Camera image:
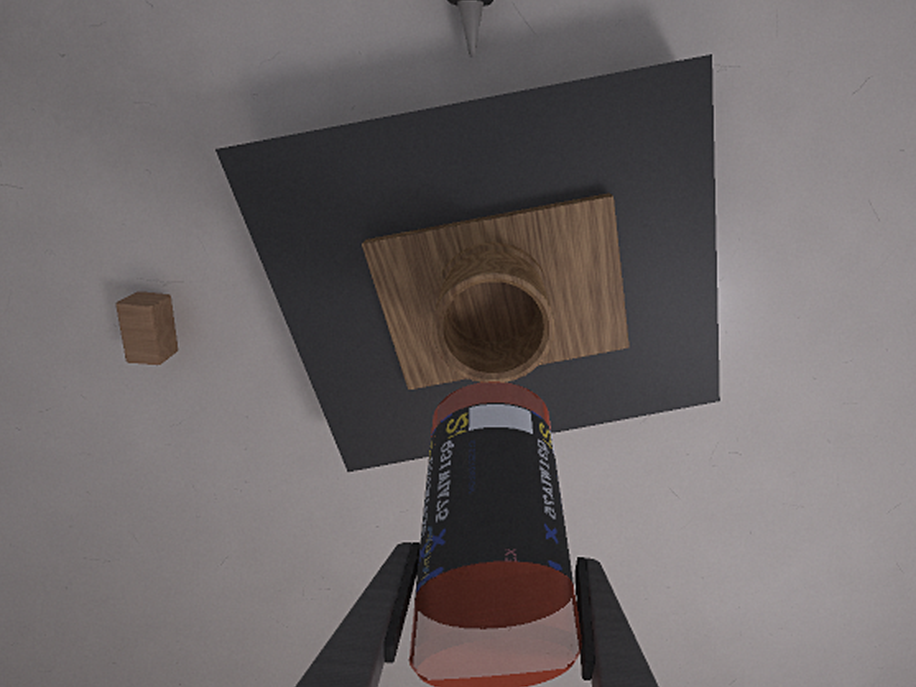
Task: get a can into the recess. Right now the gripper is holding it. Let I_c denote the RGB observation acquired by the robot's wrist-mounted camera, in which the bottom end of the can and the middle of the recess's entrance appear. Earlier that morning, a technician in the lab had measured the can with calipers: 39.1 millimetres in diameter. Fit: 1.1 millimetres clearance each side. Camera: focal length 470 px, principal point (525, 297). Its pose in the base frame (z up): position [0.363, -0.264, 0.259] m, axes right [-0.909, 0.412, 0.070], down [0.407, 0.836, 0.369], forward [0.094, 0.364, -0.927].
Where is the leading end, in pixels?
(491, 417)

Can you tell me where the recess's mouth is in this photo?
(493, 331)

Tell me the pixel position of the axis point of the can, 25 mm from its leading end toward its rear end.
(492, 484)

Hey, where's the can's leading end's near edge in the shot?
(491, 381)

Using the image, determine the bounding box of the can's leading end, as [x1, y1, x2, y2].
[439, 381, 542, 448]

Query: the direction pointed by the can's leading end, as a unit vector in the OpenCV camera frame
[-0.08, -0.60, 0.80]

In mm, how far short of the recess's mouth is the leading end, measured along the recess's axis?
37 mm

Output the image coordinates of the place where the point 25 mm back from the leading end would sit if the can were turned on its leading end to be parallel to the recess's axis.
(491, 468)

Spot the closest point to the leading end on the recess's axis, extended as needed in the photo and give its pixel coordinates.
(494, 380)

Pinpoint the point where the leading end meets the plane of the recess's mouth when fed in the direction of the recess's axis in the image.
(491, 362)

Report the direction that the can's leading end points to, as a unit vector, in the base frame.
[-0.10, -0.24, -0.97]

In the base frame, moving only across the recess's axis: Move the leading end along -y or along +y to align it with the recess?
-y

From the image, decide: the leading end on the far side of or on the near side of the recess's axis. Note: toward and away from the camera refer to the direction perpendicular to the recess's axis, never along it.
far side

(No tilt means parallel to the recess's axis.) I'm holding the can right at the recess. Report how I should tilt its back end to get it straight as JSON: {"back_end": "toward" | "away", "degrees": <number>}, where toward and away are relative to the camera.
{"back_end": "toward", "degrees": 15}

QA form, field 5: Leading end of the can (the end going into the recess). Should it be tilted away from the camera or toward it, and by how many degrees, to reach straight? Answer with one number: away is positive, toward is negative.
15°

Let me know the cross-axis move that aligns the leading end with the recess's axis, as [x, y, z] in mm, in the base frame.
[-7.3, -12.5, 0.0]
